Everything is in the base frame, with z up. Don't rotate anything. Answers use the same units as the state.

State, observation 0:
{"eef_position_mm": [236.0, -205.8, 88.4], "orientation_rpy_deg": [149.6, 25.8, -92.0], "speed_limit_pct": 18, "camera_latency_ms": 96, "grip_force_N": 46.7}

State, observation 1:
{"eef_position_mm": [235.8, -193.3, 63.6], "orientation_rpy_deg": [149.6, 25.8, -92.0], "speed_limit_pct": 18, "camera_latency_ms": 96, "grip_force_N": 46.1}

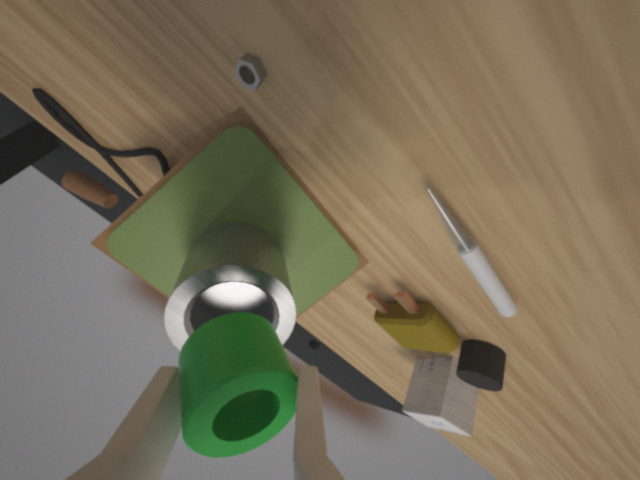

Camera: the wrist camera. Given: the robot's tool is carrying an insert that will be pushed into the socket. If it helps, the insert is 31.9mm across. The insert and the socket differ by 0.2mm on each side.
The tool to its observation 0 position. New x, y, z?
[236.0, -205.8, 88.4]
